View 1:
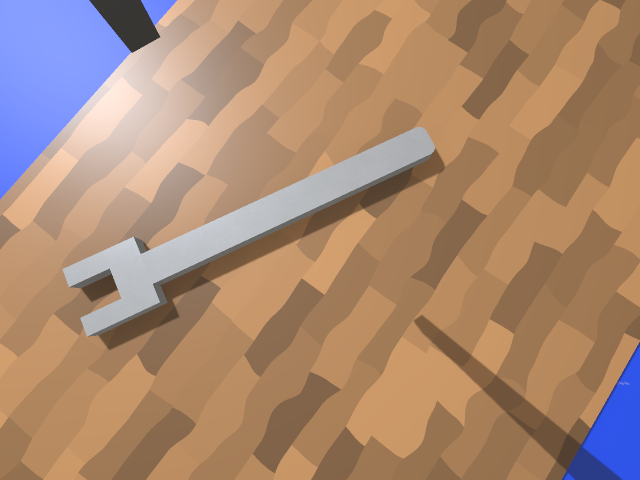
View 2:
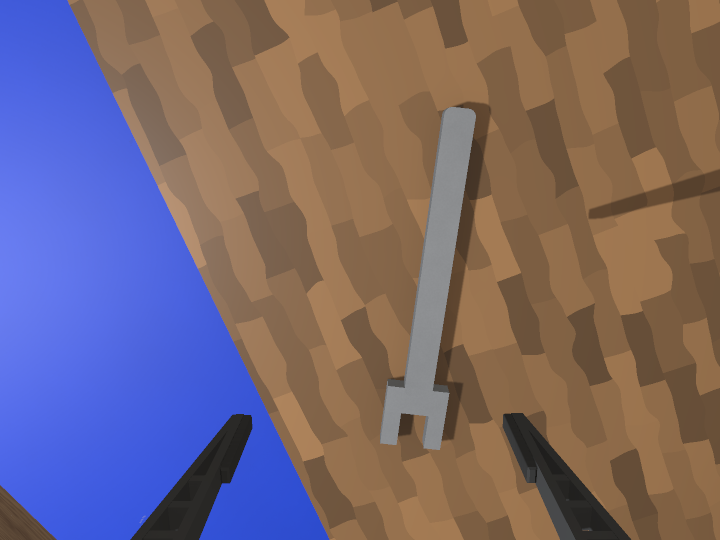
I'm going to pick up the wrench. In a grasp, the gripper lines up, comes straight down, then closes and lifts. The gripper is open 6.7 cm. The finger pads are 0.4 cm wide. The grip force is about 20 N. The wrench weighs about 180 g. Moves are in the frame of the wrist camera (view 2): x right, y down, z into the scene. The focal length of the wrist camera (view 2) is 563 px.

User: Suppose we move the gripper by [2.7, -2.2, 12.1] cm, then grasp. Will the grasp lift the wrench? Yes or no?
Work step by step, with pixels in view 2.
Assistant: Open fingertips: [355, 308] and [494, 306]
Their height above the table: 1.2 cm
Way in: clear.
Between the pads: nothing. They close 0.3 cm short of it.
Answer: No

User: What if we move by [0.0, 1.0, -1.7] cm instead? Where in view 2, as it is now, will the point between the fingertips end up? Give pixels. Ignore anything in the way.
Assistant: [378, 481]

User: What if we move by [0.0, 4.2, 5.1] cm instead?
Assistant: [372, 499]

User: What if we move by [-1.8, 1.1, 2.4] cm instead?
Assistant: [316, 436]

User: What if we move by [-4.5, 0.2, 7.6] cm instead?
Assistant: [259, 374]
